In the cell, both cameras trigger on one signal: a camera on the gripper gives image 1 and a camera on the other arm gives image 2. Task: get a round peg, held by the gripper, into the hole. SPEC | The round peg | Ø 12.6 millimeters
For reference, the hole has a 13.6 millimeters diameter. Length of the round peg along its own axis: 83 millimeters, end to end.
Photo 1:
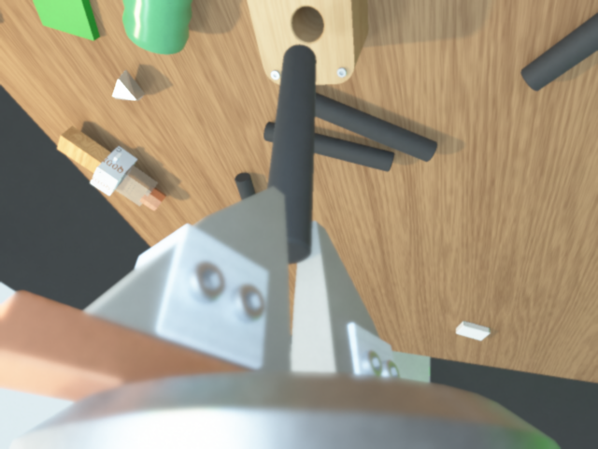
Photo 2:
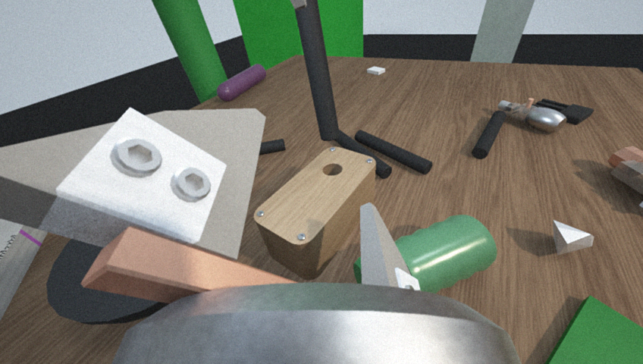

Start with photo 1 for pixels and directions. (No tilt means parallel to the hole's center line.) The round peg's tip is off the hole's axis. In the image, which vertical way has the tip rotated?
Up
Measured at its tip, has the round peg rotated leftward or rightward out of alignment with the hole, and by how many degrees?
Leftward, 13.9°
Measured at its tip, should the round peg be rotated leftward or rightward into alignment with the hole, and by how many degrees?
Rightward, 13.9°
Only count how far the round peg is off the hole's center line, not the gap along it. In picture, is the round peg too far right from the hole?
Yes
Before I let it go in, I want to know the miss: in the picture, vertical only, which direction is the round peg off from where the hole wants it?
Down
